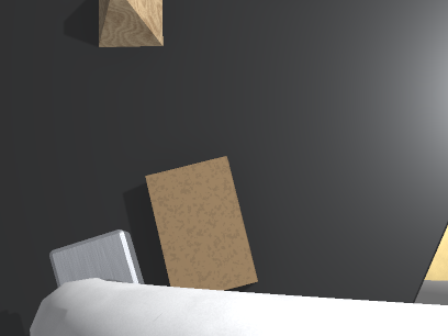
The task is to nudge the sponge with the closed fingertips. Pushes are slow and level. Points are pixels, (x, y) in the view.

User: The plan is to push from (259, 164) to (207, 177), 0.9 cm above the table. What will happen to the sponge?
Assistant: It slides, and turns counterclockwise by about 20° (seen from above).
